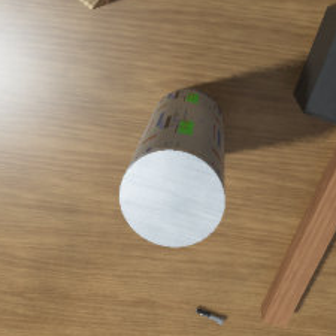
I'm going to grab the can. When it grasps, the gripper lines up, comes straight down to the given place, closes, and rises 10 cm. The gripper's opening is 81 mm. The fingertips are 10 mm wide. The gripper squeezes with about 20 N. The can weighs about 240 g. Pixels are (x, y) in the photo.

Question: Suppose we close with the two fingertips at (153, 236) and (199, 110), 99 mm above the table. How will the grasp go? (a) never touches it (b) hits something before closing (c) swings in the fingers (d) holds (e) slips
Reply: d
